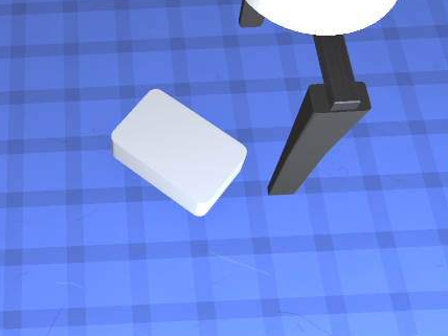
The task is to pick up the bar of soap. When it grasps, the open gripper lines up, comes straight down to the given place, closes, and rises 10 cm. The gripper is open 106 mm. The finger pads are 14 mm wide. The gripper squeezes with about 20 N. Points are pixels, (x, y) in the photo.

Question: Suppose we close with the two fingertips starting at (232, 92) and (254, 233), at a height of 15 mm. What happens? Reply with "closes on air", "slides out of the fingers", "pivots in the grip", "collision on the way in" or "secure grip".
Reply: slides out of the fingers
